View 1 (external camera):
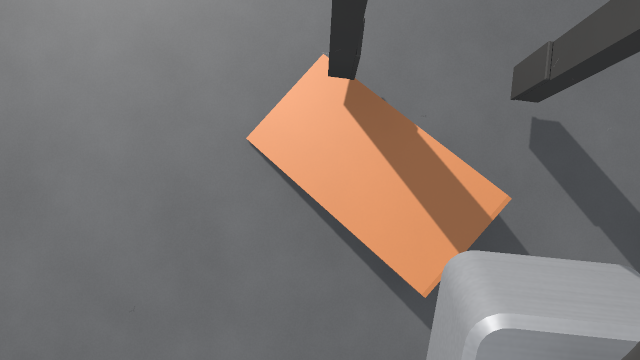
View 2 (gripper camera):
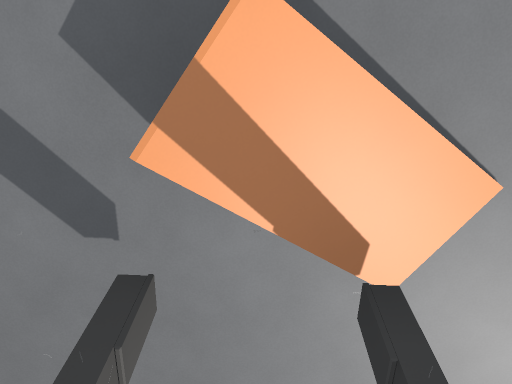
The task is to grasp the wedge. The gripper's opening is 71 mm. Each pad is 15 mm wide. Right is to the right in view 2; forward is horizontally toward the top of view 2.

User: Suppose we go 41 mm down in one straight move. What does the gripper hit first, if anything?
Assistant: The wedge
